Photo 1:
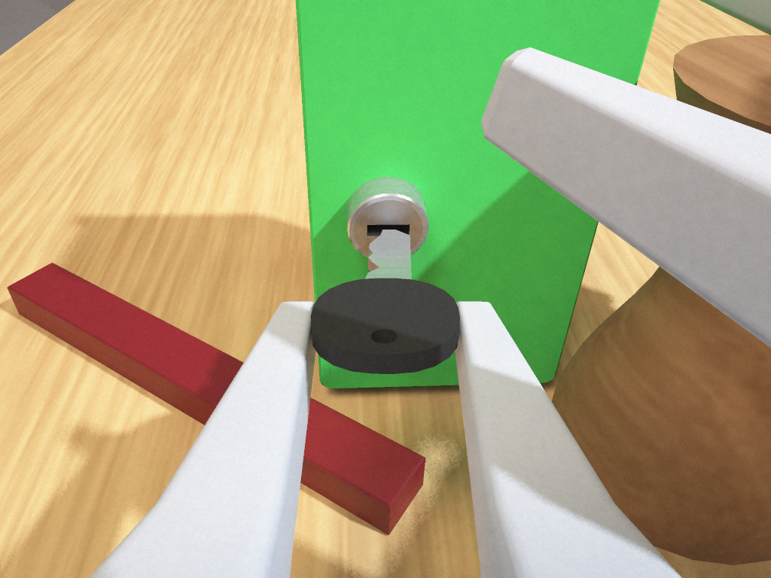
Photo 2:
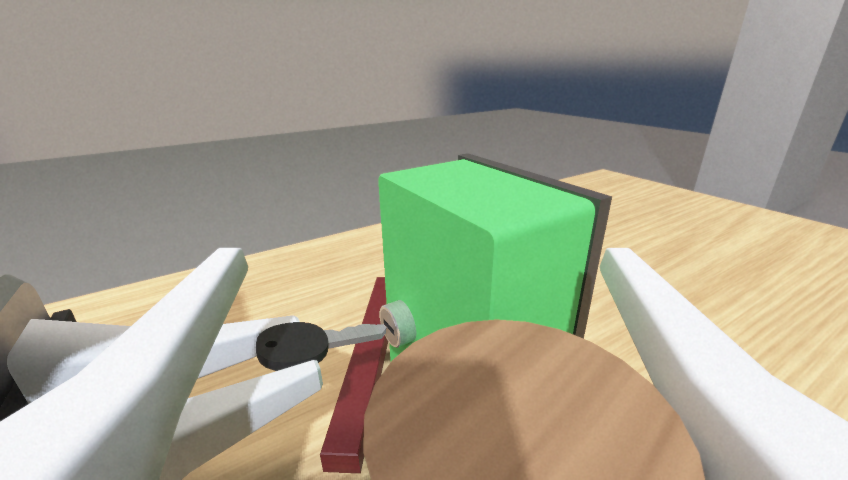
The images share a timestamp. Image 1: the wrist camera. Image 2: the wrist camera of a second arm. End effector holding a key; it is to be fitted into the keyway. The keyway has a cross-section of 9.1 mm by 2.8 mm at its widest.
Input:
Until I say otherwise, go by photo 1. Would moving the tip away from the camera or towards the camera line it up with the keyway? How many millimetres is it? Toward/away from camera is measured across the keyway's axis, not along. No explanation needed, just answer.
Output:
0.0 mm
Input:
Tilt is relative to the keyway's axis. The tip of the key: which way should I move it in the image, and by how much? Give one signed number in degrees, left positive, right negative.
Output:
3°
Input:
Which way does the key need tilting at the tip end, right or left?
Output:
Left
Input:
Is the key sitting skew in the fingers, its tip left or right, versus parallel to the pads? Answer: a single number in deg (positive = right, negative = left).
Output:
1
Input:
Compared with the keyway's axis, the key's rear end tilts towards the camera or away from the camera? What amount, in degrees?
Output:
10° towards
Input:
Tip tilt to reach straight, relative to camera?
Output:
10° toward the camera.
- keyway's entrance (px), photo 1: x=388, y=230
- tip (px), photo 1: x=389, y=234
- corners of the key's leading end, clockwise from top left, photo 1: x=382, y=229, x=395, y=229, x=395, y=240, x=382, y=240
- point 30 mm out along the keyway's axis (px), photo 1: x=398, y=323
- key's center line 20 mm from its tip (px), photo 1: x=387, y=278
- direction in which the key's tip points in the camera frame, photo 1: [0.02, -0.48, 0.88]
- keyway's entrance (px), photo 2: x=388, y=326
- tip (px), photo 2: x=384, y=328
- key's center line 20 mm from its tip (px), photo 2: x=334, y=337
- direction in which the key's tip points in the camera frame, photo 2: [0.88, -0.05, 0.48]
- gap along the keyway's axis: 1.8 mm
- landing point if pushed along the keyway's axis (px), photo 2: x=388, y=327
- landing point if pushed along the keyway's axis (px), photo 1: x=388, y=230
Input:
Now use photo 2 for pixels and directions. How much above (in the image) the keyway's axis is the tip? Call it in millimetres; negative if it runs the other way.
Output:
-0.1
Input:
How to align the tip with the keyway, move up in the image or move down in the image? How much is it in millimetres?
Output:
0.1 mm up
